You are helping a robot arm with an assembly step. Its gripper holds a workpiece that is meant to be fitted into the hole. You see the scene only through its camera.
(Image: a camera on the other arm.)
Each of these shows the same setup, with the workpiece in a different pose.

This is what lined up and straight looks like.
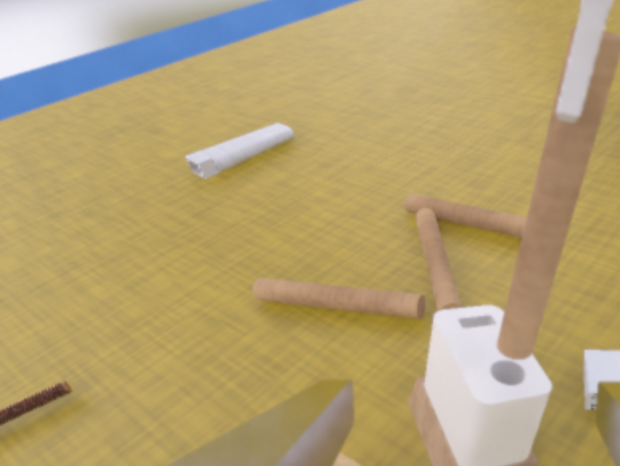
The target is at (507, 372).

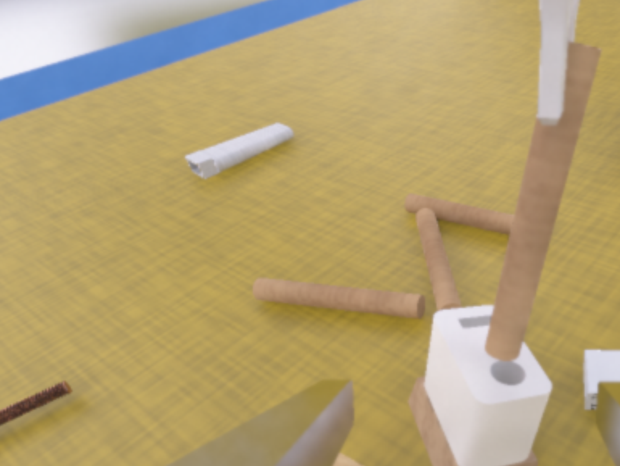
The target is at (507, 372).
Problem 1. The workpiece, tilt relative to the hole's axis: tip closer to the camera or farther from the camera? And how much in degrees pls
Closer, 6°

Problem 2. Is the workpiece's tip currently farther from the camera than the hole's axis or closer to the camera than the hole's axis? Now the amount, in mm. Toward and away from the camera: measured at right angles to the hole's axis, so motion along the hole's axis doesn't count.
Farther, 1.6 mm
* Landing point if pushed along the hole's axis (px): (498, 366)

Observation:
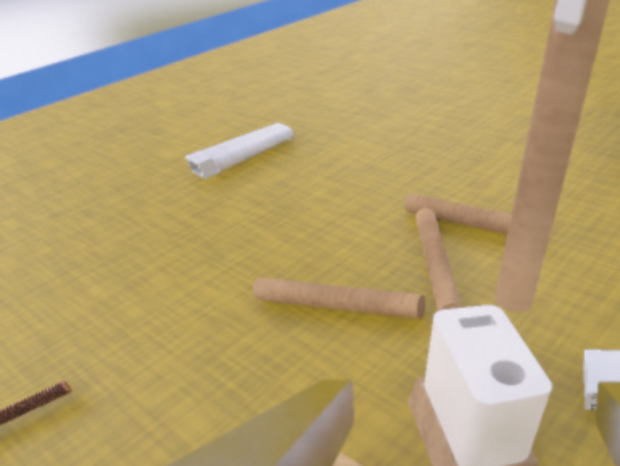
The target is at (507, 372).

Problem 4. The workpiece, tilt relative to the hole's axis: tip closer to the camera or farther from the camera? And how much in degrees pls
Closer, 3°

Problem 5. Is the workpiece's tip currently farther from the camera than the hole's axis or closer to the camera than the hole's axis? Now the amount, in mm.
Farther, 1.5 mm
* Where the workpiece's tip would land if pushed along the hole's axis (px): (497, 366)

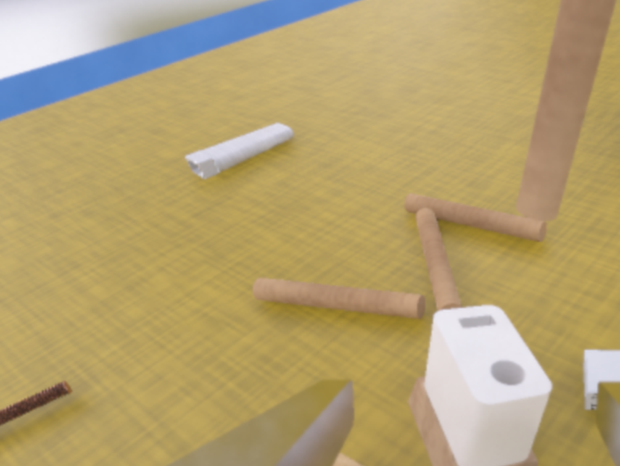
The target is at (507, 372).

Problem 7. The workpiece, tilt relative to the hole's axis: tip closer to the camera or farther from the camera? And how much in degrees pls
Farther, 1°

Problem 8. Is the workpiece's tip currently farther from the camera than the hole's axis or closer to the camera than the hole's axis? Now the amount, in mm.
Farther, 4.2 mm
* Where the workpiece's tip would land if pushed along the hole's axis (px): (499, 360)

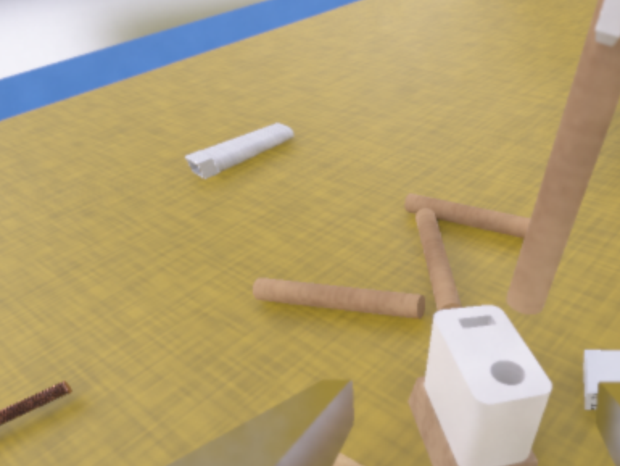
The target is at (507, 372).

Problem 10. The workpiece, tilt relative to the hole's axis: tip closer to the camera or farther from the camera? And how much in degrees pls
Closer, 1°

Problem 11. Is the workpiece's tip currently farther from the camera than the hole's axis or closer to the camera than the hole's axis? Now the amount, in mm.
Farther, 2.8 mm
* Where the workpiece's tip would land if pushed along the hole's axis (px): (507, 366)

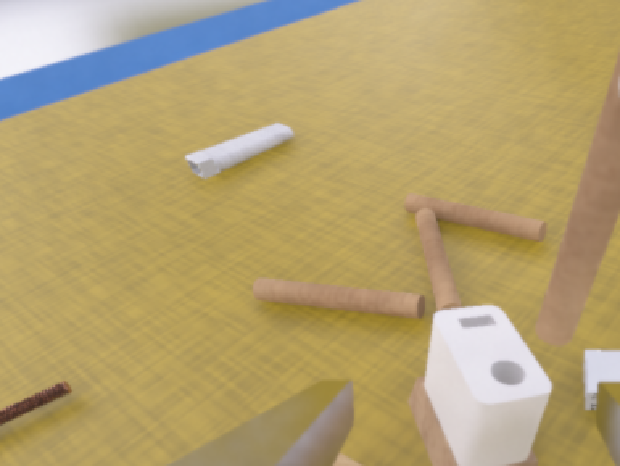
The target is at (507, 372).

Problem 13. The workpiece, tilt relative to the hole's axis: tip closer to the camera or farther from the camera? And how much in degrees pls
Farther, 6°

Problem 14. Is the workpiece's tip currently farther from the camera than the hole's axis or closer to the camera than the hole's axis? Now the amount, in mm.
Closer, 0.2 mm
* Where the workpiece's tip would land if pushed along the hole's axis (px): (538, 381)

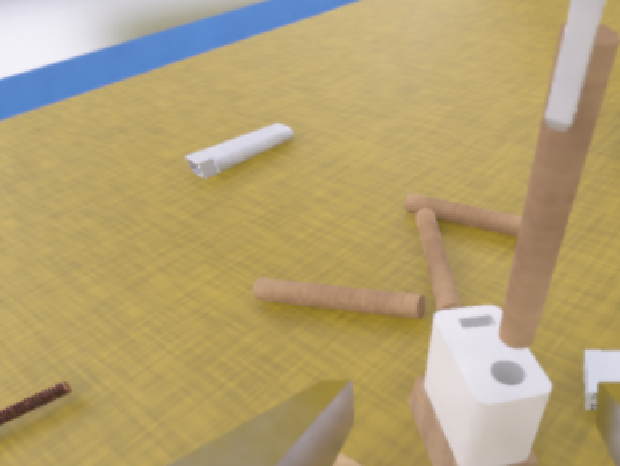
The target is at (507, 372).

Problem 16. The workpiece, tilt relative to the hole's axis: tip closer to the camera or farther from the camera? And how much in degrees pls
Farther, 11°

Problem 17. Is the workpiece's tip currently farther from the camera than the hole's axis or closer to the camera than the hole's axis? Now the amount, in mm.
Farther, 2.2 mm
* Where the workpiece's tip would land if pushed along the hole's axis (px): (507, 367)

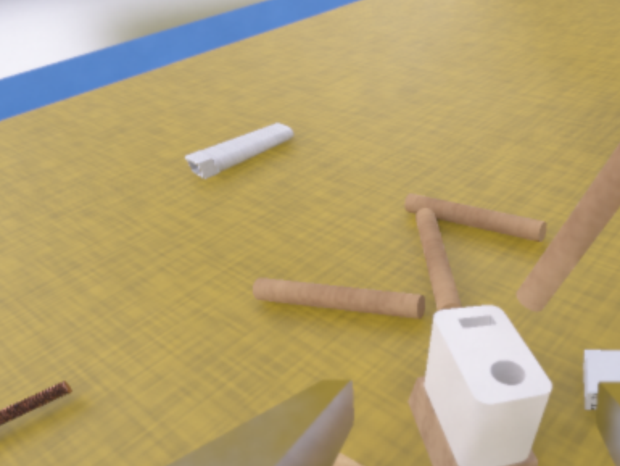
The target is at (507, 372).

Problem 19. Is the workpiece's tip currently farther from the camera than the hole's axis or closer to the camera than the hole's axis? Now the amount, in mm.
Farther, 31.1 mm
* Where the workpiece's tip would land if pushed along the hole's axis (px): (525, 316)
